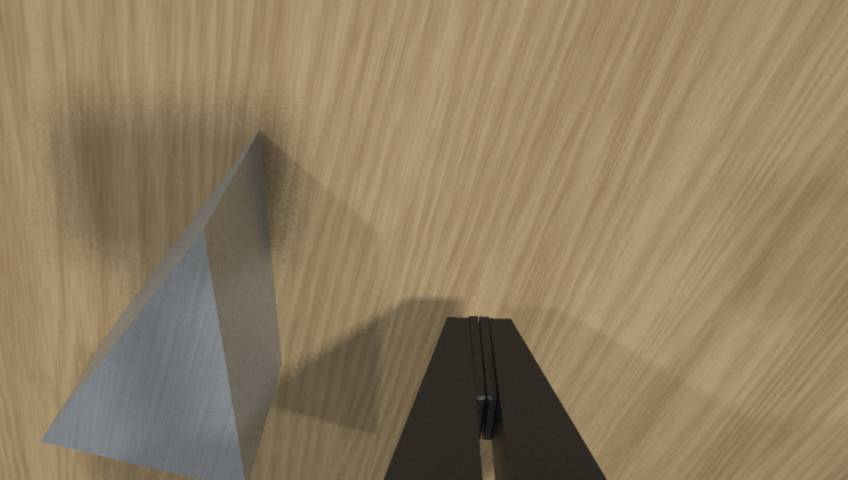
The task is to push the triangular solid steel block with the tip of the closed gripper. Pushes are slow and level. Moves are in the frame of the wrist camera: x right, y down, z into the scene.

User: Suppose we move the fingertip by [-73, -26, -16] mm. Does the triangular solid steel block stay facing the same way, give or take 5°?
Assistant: No

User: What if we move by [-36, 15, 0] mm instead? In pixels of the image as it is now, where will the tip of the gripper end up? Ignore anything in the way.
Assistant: [320, 402]

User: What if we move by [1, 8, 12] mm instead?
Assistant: [476, 359]

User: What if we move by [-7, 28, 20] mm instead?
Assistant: [442, 429]

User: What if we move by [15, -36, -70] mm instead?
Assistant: [646, 126]
